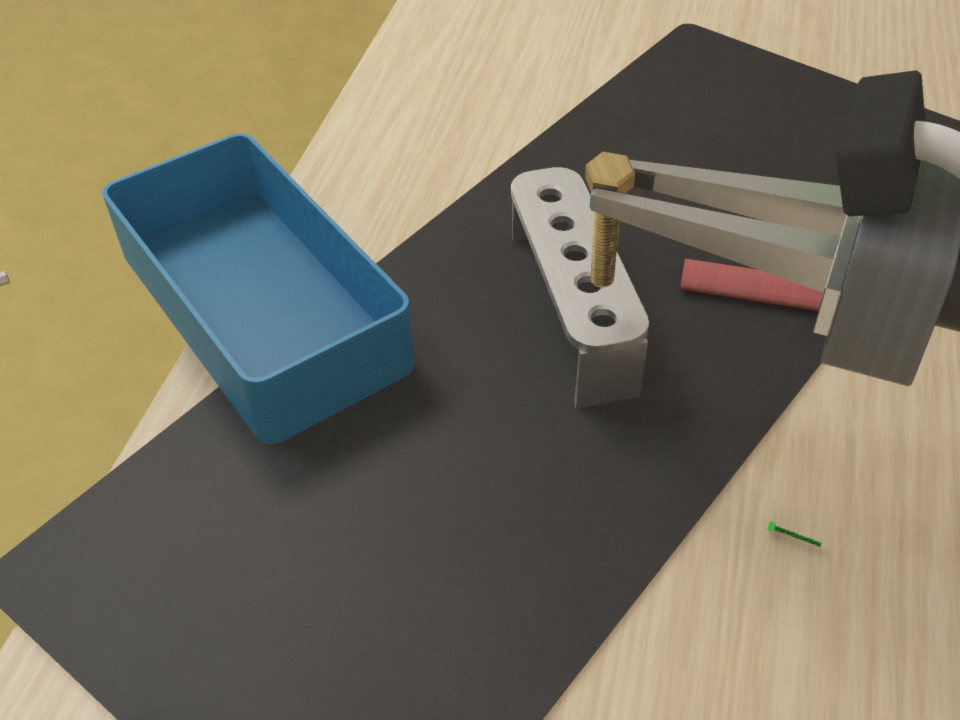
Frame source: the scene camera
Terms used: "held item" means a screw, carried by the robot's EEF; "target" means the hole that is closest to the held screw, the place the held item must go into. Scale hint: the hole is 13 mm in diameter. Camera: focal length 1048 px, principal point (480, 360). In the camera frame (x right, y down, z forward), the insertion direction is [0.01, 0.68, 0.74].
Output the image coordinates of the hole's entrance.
(603, 315)
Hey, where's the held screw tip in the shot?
(602, 278)
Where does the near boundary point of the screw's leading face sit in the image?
(601, 288)
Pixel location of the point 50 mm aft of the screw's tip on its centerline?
(607, 209)
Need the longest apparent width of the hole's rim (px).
26 px
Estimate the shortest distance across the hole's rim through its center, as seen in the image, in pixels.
18 px
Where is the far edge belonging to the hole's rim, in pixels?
(604, 306)
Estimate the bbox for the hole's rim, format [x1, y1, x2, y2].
[591, 306, 616, 324]
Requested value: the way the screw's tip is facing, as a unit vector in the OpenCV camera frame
[0.05, 0.56, 0.83]
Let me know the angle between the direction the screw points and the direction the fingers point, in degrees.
88°
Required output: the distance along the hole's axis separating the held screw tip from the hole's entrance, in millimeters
20.9 mm
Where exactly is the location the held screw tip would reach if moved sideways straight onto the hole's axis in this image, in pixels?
(607, 285)
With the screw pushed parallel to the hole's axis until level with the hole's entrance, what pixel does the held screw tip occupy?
(599, 309)
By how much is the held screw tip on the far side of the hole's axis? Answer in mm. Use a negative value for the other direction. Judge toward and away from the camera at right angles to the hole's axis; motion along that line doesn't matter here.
4.1
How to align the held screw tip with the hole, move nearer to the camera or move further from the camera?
nearer
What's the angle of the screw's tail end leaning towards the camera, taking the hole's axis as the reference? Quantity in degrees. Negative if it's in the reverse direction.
9
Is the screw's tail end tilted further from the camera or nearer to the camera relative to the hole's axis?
nearer
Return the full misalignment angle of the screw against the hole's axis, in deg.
9°
